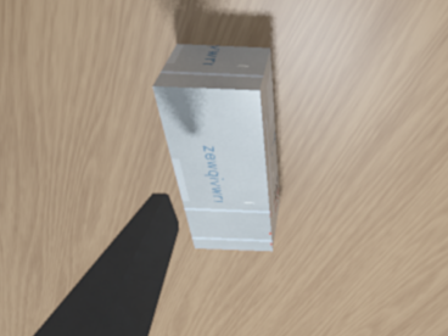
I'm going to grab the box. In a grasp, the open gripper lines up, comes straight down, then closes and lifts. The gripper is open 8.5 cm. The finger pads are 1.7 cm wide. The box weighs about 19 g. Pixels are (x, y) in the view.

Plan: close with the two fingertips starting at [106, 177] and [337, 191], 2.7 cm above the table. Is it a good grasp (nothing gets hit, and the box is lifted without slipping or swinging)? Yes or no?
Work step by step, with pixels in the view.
Way in: clear.
Between the pads: nothing. They close 0.2 cm short of it.
Answer: No
